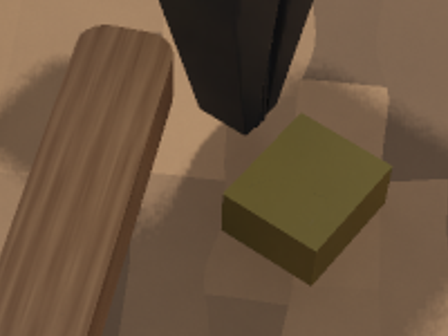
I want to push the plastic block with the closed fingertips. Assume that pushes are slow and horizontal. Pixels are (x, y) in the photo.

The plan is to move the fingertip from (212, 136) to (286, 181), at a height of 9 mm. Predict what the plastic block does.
It slides along with almost no turn.
